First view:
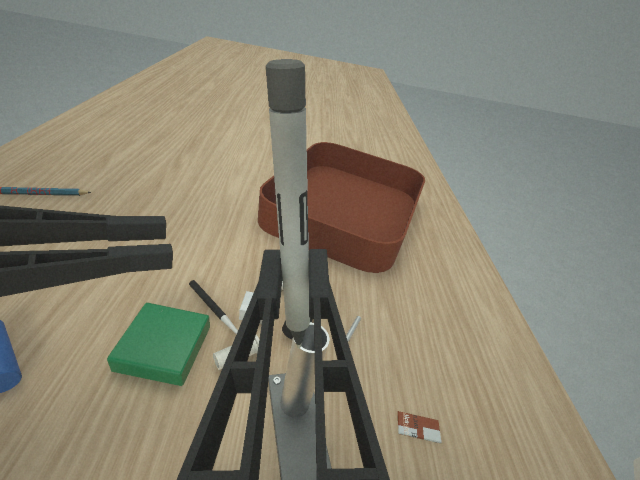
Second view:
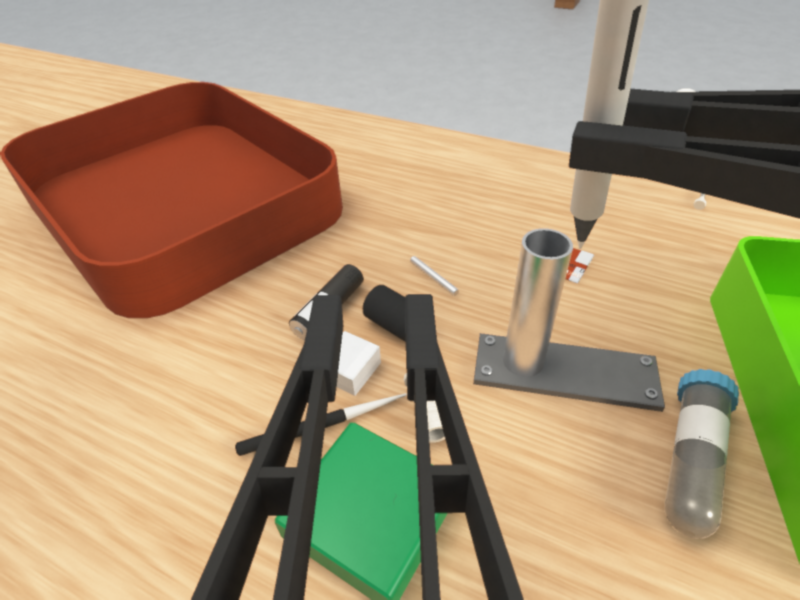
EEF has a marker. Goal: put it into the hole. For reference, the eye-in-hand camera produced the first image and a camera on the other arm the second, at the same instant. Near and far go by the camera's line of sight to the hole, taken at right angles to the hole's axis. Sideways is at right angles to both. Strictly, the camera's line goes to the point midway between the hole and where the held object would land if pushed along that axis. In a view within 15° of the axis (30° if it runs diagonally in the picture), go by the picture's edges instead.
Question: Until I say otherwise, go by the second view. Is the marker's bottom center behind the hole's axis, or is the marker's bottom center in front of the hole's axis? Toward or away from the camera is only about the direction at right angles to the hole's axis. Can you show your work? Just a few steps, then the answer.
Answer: The second view: bottom at (580, 247), hole at (547, 243)
The first view: bottom at (299, 348), hole at (311, 337)
Let g be the gap along the axis, d the offset away from the second view's camera, and s the offset to the right in the second view
s ≈ 12.0 mm
In the second view it looks 0.3 mm out along the axis: 0.8 g + 0.6 d - 0.02 s = 0.3
In the first view it looks -4.5 mm across the axis (right is positive): 0.96 d + 0.27 s = -4.5
Solving: g = 6.7 mm, d = -8.1 mm
So: In front

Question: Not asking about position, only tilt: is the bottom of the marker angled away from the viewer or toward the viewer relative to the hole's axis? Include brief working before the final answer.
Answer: Bottom at (580, 247)
50 mm back along its center line: (601, 130)
If it were straight, that would be at (614, 117)
The difference has a component of 12.1 px toward the viewer
At about 1.5 px/mm, that's 12.1 / 1.5 = 8.1 mm
Its back end leans asin(8.1 / 50) = 9° that way, so its bottom points away from the viewer
So: Away

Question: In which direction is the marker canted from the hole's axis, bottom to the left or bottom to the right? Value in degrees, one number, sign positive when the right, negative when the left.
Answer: 3

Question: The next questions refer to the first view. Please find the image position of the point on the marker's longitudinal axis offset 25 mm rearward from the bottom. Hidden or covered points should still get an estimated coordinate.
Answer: (297, 313)

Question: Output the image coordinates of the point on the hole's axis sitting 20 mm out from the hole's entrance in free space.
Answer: (317, 312)

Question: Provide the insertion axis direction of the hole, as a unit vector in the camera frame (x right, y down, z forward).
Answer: [-0.16, 0.77, 0.62]

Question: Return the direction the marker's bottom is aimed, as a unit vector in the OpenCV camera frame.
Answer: [0.01, 0.80, 0.59]

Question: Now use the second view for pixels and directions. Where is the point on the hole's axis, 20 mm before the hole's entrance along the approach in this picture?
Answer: (556, 199)

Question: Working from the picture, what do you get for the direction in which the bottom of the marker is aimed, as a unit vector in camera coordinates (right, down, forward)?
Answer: [0.14, 0.62, 0.77]

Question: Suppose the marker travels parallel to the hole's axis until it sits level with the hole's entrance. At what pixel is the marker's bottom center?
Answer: (576, 262)

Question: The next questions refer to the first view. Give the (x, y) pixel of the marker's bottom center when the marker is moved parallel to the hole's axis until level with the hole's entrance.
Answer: (297, 356)
